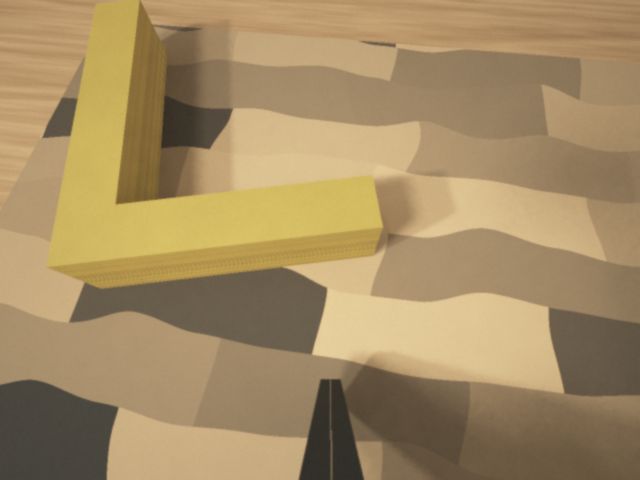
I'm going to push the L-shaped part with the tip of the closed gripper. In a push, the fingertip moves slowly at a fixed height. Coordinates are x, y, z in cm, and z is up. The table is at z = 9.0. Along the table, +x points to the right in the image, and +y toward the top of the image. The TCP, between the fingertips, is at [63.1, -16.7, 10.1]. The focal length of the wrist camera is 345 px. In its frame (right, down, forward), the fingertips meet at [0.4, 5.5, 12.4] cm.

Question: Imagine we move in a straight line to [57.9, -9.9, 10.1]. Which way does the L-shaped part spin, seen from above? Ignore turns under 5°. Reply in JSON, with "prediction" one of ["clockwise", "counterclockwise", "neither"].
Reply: {"prediction": "neither"}

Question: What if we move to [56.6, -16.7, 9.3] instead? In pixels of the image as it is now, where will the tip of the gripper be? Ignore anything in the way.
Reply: [160, 391]

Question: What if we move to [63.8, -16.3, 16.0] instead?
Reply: [364, 383]

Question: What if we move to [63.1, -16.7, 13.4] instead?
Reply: [330, 397]
